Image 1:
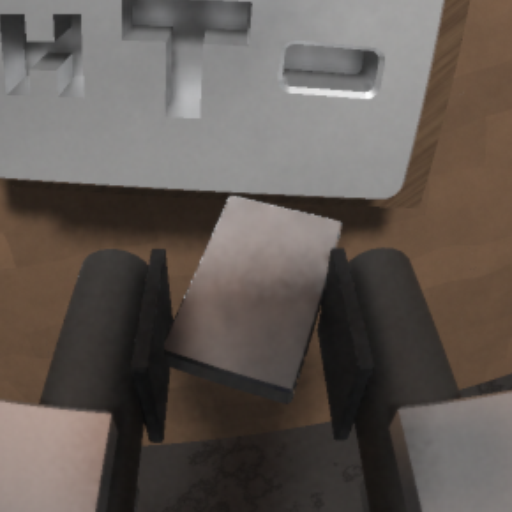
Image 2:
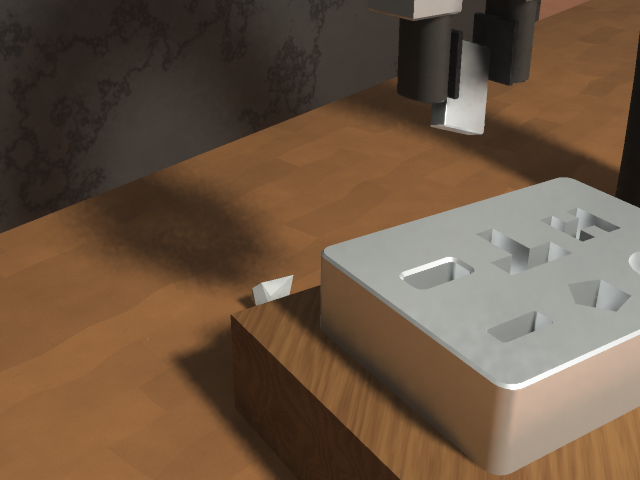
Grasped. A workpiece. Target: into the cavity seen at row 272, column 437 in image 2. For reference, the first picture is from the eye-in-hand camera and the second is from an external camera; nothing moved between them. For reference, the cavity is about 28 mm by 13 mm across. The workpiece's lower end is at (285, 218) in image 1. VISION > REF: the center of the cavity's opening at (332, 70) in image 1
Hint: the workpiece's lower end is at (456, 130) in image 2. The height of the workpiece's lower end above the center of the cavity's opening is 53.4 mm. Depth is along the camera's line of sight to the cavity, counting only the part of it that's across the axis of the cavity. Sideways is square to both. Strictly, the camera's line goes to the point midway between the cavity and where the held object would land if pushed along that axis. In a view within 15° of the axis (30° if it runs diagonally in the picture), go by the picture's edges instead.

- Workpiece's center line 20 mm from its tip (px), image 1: (254, 303)
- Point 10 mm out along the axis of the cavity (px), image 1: (339, 82)
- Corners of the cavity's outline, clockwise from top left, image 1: (286, 44), (381, 53), (374, 94), (281, 87)
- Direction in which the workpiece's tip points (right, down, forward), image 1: [0.34, -0.71, 0.62]
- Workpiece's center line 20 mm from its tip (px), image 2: (461, 81)
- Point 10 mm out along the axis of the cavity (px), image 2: (438, 251)
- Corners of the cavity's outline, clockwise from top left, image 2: (400, 275), (452, 257), (473, 270), (420, 289)
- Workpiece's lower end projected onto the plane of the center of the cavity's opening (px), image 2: (446, 248)
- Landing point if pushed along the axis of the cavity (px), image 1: (267, 112)
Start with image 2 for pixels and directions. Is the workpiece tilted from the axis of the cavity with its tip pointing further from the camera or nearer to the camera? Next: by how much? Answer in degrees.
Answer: 27.7° nearer
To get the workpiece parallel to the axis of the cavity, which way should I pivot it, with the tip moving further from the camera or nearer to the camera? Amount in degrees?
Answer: 27.7° further
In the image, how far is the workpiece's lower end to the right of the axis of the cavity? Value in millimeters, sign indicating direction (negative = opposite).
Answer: 3.0
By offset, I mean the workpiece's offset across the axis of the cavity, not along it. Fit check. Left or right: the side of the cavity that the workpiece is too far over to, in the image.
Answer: Right
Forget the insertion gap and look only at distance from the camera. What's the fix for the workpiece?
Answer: Move it toward the camera.
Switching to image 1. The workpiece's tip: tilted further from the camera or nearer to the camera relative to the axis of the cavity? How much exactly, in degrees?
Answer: 11.3° nearer
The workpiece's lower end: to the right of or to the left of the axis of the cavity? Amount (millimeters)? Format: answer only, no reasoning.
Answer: 21.9 mm left
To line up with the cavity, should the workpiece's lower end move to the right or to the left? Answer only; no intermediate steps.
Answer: Right
